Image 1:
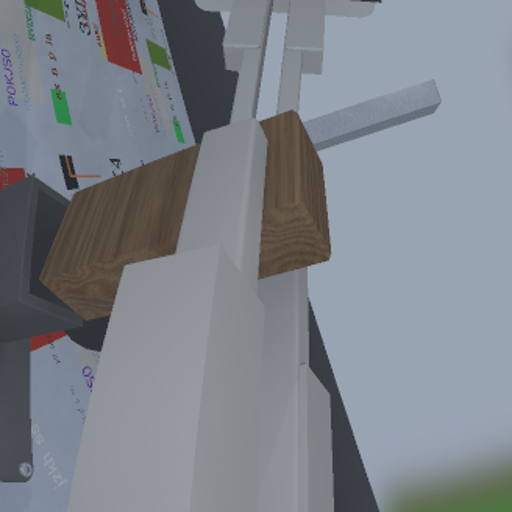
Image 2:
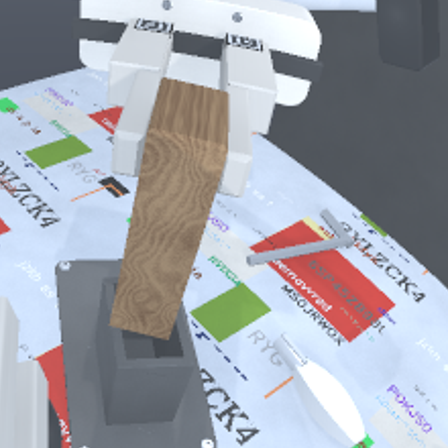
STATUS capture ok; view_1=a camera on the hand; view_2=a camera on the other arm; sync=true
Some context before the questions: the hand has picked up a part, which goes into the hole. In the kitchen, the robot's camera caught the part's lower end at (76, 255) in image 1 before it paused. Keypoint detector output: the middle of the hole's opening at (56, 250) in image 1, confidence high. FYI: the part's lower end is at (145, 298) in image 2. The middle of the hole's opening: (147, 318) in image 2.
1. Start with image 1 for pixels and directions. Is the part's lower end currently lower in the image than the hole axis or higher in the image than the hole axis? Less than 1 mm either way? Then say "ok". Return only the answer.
Lower

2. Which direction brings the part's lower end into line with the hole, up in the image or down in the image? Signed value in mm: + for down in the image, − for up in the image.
-3.7

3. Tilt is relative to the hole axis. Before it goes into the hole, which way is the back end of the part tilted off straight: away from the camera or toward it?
The back end is tilted 3° toward the camera.

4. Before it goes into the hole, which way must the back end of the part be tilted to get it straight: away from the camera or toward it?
The back end must be tilted 3° away from the camera.

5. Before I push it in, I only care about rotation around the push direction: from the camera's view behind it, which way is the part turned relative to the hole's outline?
Clockwise

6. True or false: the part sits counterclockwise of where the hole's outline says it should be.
False.

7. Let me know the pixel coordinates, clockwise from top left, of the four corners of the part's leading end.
(73, 198), (106, 235), (81, 316), (39, 279)

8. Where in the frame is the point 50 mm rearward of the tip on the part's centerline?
(197, 216)

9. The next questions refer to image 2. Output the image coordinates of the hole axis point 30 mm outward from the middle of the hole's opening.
(159, 268)

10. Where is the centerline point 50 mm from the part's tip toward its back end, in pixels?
(170, 200)

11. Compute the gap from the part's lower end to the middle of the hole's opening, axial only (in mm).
8.7 mm

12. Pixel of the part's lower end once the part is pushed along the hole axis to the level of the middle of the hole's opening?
(142, 312)

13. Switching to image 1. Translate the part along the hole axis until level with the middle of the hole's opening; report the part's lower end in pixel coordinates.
(58, 261)

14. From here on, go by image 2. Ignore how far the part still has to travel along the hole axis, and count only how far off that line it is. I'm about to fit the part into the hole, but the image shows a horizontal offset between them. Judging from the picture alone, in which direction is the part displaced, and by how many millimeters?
Left, 2.5 mm.

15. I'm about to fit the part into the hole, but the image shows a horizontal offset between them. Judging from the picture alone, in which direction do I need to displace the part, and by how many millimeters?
Right, 2.5 mm.
